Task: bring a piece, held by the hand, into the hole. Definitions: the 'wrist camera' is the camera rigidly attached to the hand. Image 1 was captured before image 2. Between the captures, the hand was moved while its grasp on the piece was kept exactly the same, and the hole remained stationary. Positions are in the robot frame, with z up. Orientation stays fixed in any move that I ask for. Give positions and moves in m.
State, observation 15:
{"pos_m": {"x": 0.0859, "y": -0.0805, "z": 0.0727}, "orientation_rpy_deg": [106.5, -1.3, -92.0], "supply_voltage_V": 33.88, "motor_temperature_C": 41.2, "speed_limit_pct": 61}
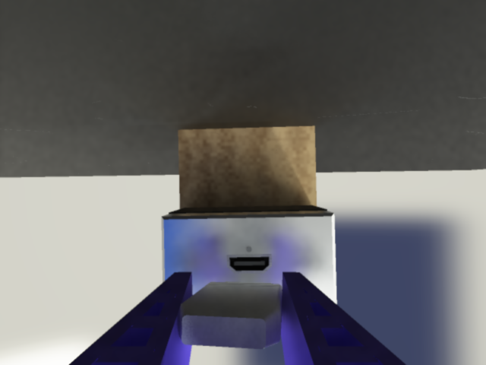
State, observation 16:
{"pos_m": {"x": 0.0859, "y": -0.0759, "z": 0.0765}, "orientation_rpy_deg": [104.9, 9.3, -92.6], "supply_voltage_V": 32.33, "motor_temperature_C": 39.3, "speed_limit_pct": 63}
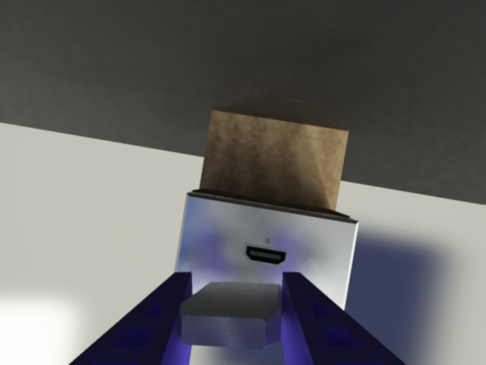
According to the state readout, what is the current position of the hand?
{"x": 0.0859, "y": -0.0759, "z": 0.0765}
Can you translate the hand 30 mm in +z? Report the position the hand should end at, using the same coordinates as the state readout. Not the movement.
{"x": 0.0859, "y": -0.0759, "z": 0.1065}
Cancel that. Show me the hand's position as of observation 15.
{"x": 0.0859, "y": -0.0805, "z": 0.0727}
